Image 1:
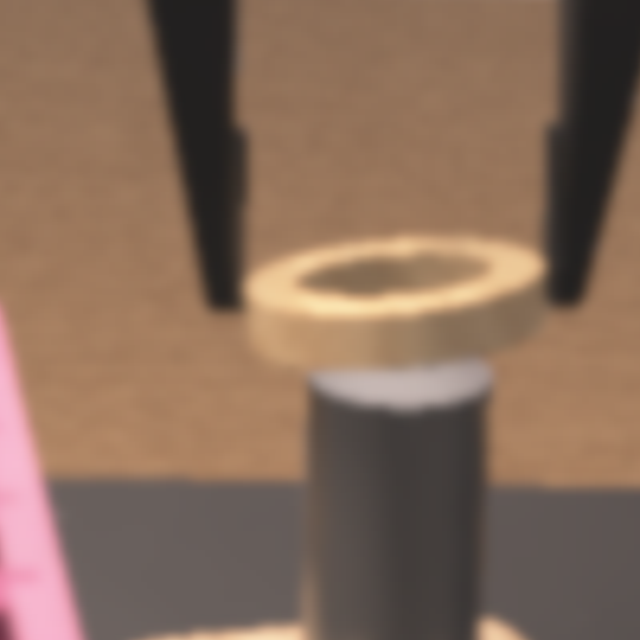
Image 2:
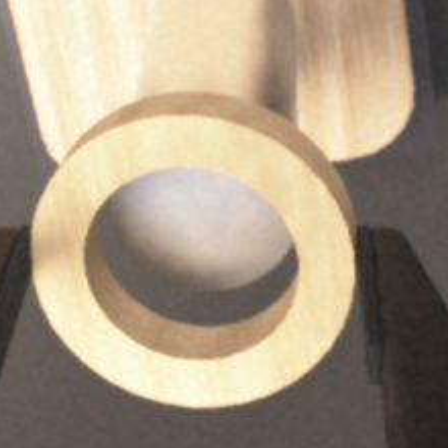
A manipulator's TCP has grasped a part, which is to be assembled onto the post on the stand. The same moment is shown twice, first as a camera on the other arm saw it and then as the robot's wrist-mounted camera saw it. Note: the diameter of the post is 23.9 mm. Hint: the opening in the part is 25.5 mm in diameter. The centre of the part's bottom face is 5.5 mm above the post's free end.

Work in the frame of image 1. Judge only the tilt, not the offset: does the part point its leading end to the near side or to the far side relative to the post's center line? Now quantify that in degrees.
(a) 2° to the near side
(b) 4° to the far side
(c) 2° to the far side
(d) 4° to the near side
d

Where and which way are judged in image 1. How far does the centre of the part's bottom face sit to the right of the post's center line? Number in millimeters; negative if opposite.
0
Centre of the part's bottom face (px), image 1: (398, 330)
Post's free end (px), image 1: (399, 372)
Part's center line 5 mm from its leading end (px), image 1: (395, 292)
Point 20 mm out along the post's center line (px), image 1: (403, 222)
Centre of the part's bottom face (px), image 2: (200, 235)
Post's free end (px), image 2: (205, 212)
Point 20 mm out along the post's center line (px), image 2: (195, 309)
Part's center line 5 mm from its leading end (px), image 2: (194, 255)
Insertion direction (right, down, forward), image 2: [0.00, -0.38, 0.92]
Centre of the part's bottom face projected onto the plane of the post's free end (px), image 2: (203, 210)
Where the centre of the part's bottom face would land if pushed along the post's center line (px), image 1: (397, 371)

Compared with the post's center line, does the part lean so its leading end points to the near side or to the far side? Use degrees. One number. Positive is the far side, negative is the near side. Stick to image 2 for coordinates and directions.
4

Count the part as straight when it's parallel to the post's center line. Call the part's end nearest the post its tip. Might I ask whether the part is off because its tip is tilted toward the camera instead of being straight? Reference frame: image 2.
No

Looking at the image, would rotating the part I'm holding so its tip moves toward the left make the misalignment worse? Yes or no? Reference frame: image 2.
No

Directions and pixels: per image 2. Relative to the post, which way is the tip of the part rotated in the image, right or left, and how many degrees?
Right, 6 degrees
